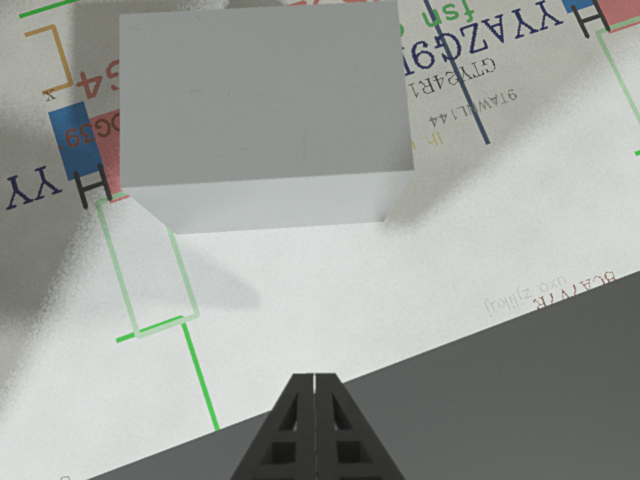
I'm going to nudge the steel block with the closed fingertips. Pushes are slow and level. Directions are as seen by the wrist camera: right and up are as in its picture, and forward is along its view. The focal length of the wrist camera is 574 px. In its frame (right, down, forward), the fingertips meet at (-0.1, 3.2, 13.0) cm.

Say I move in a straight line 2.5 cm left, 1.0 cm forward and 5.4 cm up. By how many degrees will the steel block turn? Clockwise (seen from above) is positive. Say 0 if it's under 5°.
21

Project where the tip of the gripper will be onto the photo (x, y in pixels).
(213, 149)

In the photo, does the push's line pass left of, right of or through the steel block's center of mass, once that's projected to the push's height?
Left of it
